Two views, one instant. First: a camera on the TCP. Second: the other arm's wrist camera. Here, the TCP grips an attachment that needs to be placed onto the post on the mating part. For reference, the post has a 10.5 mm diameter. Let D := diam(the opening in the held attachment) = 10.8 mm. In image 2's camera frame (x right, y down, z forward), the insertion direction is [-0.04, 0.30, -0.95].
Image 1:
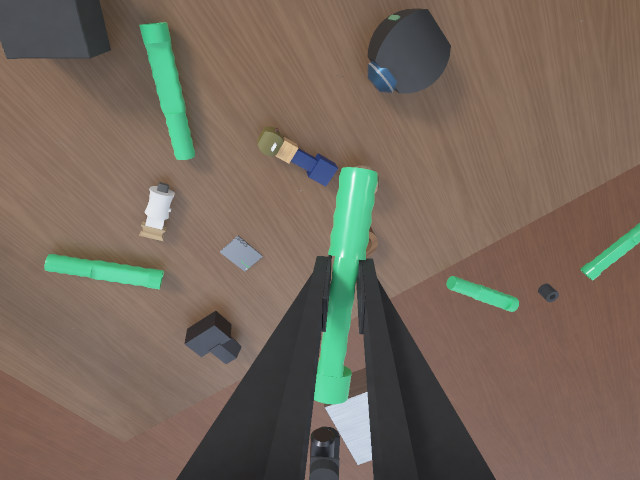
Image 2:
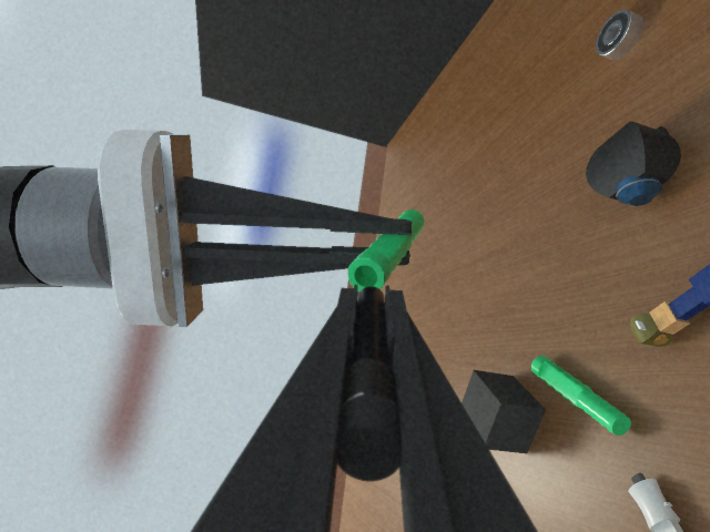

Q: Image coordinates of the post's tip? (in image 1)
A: (322, 434)

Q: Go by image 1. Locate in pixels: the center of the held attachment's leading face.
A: (326, 394)

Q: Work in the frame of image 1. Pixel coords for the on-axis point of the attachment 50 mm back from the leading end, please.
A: (344, 273)

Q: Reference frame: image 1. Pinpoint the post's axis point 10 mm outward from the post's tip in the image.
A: (323, 416)

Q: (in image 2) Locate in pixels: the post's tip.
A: (371, 297)

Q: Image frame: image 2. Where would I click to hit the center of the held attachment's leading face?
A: (365, 276)

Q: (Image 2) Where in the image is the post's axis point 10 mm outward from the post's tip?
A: (371, 288)

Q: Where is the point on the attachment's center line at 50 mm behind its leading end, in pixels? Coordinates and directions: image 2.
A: (395, 241)

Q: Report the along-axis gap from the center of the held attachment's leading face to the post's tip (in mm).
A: 23.2 mm

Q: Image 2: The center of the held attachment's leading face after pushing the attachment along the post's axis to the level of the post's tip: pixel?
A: (364, 295)

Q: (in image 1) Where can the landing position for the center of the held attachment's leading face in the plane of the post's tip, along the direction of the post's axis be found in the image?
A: (324, 439)

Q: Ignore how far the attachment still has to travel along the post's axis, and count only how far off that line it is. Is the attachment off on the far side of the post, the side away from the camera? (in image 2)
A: No

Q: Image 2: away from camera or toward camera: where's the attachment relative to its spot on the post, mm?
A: toward camera, 1.0 mm

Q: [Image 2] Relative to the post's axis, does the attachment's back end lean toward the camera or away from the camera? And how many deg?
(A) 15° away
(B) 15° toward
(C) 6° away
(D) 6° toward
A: D

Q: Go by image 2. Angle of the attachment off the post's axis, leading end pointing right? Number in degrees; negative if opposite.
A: -18

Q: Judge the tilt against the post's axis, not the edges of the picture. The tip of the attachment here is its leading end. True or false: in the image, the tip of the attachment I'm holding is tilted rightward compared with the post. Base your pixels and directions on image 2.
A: False

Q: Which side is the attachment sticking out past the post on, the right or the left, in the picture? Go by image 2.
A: left

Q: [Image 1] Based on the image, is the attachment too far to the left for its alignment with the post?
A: No

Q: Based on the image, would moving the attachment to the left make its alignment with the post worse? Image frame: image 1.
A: No
